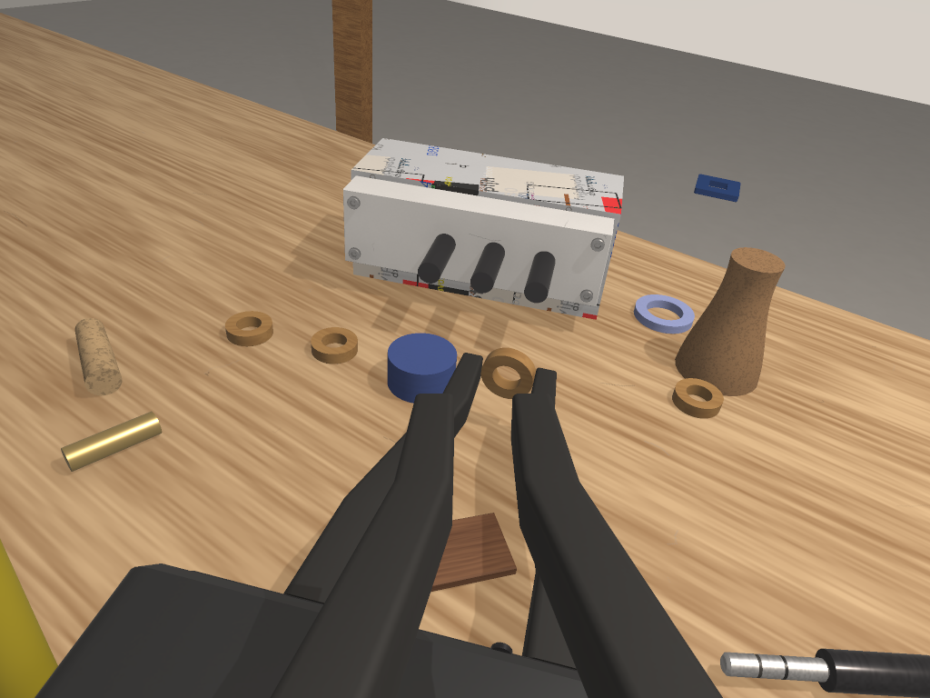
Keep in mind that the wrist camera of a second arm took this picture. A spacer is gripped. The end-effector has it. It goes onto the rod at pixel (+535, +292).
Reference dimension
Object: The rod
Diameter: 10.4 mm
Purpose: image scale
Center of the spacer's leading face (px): (510, 369)
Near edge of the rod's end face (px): (538, 282)
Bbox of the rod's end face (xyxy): [524, 282, 547, 303]
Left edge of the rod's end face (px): (524, 289)
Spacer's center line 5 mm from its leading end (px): (507, 376)
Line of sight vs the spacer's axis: 40°
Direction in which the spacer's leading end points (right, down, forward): [0.32, -0.56, 0.76]
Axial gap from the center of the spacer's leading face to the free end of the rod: 42.0 mm
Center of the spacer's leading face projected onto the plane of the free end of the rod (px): (526, 313)

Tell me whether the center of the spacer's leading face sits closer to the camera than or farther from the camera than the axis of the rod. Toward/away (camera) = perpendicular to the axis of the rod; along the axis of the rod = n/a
Farther

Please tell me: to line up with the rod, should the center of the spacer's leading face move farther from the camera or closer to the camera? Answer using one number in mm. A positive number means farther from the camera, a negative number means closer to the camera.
-11.5
